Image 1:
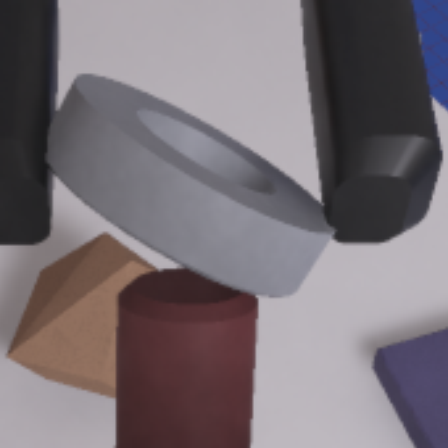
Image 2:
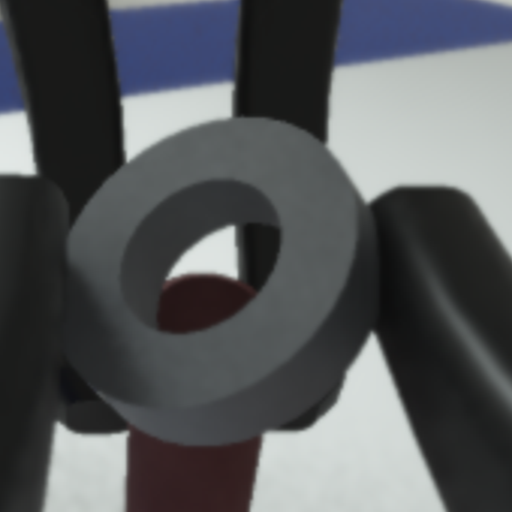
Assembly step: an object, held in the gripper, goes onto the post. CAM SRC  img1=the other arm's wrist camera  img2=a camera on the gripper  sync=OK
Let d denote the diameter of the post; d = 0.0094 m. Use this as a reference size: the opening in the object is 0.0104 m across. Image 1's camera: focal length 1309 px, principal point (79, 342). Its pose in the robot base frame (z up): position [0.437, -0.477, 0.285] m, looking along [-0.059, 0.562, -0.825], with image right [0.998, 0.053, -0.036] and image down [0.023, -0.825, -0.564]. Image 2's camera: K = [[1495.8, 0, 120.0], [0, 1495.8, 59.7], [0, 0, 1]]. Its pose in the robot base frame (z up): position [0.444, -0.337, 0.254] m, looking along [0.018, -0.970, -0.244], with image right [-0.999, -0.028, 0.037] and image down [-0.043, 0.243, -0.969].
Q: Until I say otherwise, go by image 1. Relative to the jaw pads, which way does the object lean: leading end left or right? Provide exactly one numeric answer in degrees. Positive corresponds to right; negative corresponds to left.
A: -29.1
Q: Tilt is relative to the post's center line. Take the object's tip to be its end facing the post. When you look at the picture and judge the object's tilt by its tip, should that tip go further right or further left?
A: The tip should go further right.
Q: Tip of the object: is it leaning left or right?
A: Left.
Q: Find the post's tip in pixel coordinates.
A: (187, 285)
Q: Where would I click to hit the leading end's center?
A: (168, 216)
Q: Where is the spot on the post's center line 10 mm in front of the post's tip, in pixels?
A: (192, 137)
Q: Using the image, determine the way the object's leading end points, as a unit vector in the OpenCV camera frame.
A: [-0.47, 0.81, 0.34]
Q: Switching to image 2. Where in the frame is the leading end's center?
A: (234, 296)
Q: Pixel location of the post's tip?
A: (206, 326)
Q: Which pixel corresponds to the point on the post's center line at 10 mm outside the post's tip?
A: (216, 235)
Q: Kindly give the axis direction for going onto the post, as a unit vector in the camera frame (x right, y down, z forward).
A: [-0.01, 0.66, 0.75]
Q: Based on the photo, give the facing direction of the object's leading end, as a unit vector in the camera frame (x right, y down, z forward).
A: [0.46, 0.60, 0.65]
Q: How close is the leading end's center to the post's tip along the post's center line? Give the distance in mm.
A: 4.6 mm
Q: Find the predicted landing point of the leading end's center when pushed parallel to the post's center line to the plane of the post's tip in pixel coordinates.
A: (228, 336)
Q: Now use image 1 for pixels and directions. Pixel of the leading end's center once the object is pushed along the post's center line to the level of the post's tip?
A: (166, 282)
